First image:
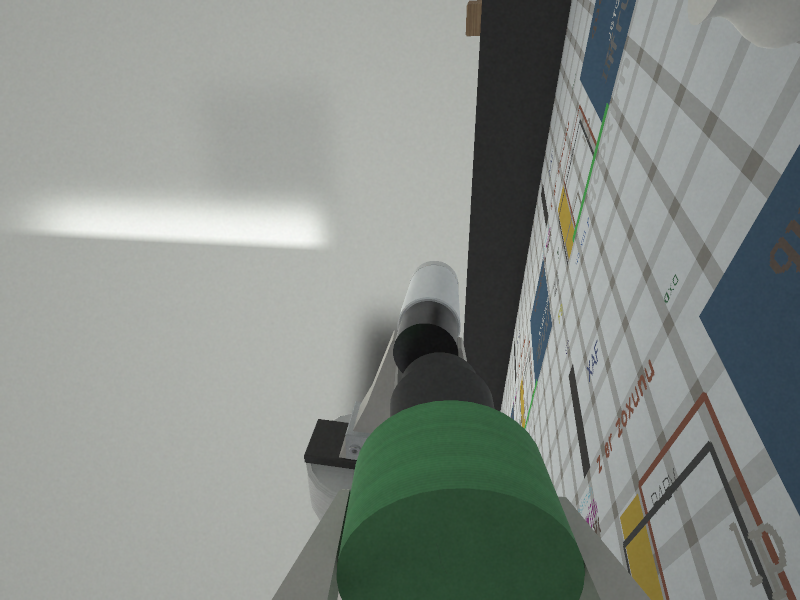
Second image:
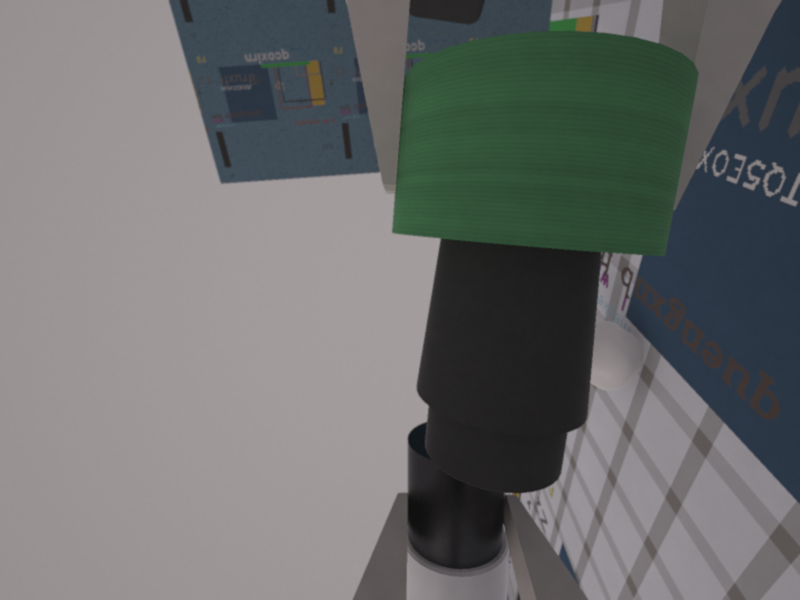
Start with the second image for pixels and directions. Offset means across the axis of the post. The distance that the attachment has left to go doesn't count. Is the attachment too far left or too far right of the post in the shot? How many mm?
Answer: Right, 7.9 mm
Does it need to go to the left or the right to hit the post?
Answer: left
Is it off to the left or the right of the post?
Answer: right
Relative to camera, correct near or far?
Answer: Far
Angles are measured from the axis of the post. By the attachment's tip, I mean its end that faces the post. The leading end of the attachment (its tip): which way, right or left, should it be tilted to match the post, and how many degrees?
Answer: Right, 5°
